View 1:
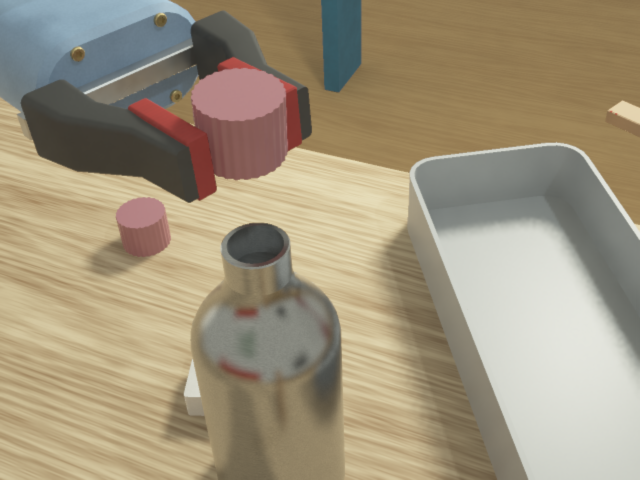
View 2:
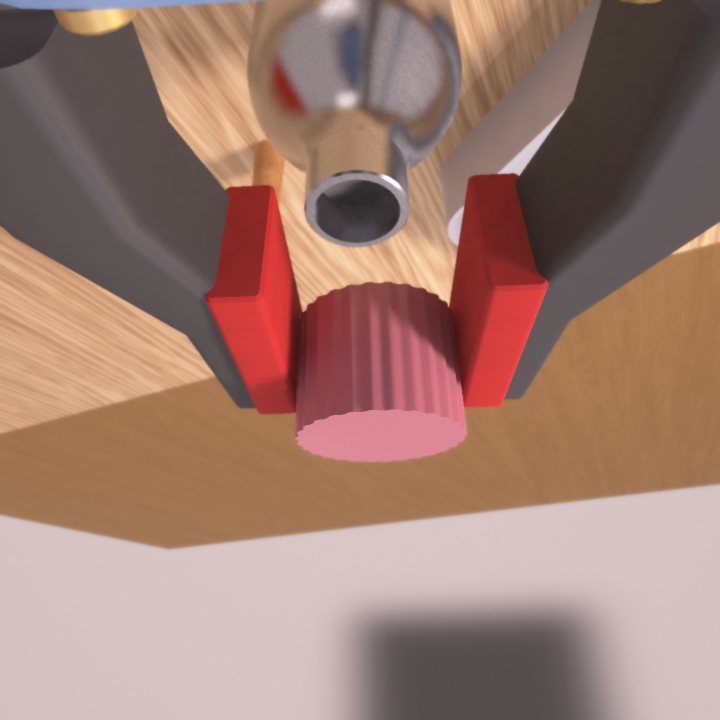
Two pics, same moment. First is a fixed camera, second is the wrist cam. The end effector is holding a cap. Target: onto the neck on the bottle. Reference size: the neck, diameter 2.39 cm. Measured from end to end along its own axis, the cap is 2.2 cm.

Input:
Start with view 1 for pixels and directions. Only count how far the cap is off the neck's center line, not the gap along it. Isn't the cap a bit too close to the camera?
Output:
No
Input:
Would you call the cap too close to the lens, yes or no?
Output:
No
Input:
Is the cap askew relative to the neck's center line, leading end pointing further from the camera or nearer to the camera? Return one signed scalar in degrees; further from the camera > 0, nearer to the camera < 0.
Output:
2
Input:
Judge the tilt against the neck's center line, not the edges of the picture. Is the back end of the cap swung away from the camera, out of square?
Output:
No
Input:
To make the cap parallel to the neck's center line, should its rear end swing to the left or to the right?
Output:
Left
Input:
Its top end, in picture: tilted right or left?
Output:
right
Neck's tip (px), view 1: (255, 244)
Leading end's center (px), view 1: (243, 151)
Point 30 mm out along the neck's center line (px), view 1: (247, 173)
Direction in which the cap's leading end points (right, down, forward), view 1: [0.00, 0.73, 0.69]
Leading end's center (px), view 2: (376, 325)
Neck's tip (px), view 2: (357, 213)
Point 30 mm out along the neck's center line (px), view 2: (359, 325)
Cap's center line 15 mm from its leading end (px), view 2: (379, 400)
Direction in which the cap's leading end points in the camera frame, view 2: [-0.02, -0.90, 0.44]
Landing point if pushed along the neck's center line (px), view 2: (371, 194)
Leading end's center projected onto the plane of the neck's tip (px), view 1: (252, 231)
